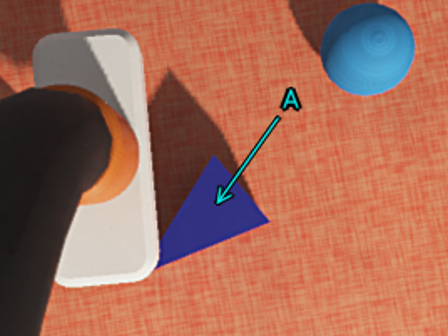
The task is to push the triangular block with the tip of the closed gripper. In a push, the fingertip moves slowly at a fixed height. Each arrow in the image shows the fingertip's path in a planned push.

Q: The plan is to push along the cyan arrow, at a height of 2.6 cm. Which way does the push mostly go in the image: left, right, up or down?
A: down

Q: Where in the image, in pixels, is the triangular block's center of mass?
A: (207, 215)

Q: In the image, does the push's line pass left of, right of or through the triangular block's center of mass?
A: Through it

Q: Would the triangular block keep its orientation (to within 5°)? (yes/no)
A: yes
